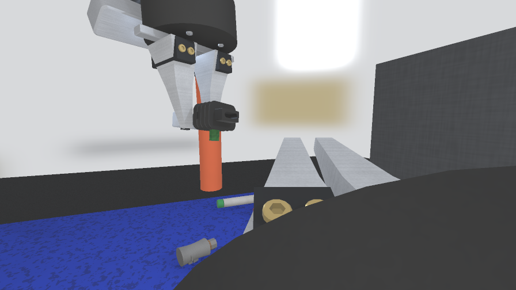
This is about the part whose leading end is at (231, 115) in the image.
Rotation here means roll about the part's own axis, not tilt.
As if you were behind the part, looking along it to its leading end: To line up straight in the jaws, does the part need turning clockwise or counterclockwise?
Clockwise
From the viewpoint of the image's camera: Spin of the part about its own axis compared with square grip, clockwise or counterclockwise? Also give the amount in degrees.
8 degrees clockwise
